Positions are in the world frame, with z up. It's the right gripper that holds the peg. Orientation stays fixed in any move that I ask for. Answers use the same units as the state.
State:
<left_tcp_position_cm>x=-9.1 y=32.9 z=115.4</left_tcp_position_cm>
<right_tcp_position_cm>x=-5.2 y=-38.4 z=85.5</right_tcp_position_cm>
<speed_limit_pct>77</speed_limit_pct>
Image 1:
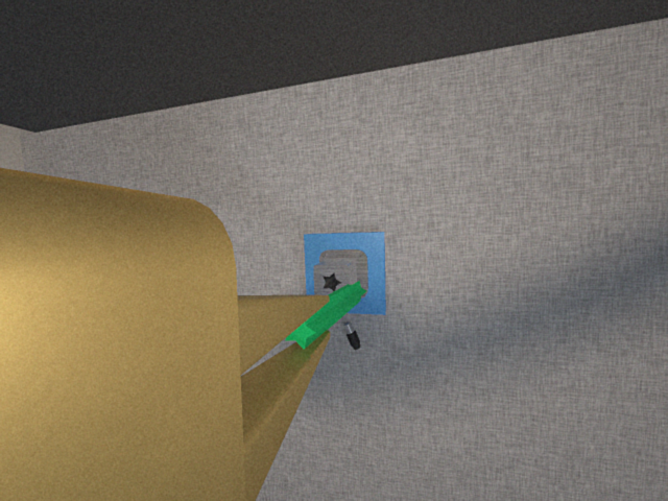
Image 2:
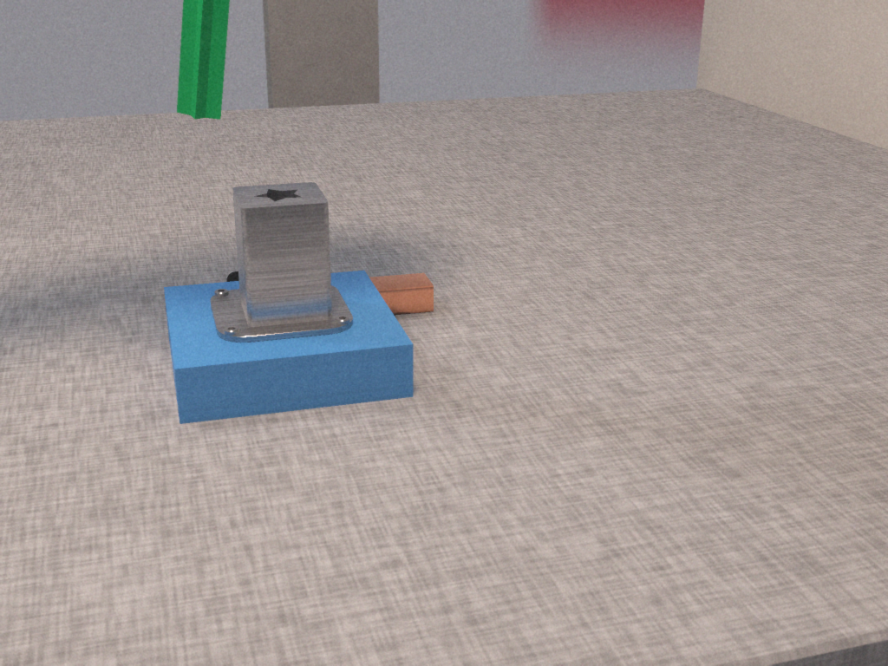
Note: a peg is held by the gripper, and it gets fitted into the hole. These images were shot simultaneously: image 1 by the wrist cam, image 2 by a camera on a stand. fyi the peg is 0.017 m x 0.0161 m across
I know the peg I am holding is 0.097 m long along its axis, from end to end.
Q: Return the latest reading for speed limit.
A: 77%
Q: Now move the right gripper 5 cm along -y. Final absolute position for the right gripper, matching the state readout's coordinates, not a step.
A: x=-5.2 y=-43.4 z=85.5
